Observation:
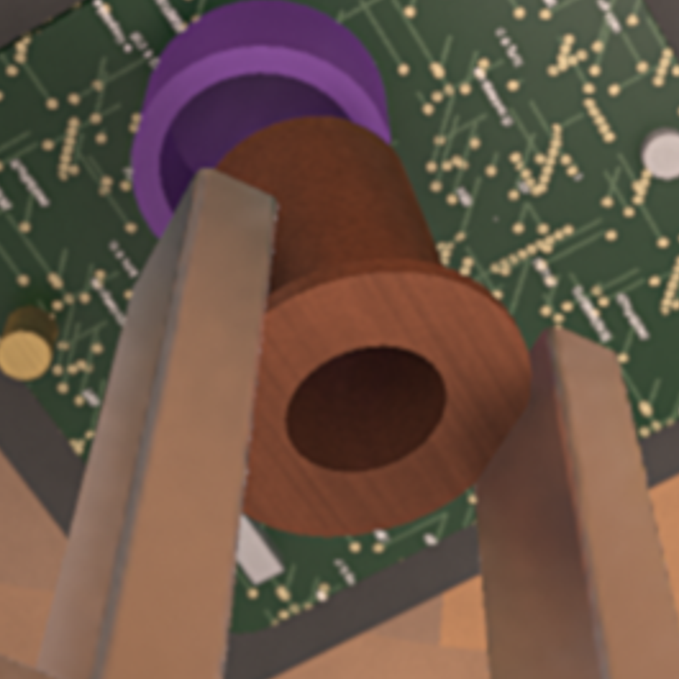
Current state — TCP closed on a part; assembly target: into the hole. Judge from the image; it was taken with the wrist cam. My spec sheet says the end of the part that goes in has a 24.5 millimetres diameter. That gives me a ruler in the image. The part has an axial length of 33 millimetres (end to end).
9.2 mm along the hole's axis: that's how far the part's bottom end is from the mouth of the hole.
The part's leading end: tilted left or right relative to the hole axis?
left
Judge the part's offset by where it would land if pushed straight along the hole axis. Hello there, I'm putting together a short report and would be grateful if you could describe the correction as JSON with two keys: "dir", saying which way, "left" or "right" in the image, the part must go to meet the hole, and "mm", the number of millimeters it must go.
{"dir": "left", "mm": 5.2}
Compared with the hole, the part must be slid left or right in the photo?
Left
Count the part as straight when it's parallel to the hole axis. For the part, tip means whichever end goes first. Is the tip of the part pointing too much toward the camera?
Yes
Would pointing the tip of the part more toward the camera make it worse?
Yes
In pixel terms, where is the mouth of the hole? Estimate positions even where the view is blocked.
[262, 168]
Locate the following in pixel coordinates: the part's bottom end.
[305, 206]
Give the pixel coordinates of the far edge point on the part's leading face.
[297, 291]
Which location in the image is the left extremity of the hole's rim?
[158, 165]
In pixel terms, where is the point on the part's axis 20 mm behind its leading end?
[339, 321]
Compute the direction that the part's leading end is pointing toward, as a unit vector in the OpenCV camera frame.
[-0.20, -0.44, 0.87]
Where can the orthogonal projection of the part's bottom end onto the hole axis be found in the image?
[260, 203]
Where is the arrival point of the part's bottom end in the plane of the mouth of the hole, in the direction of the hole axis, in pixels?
[305, 171]
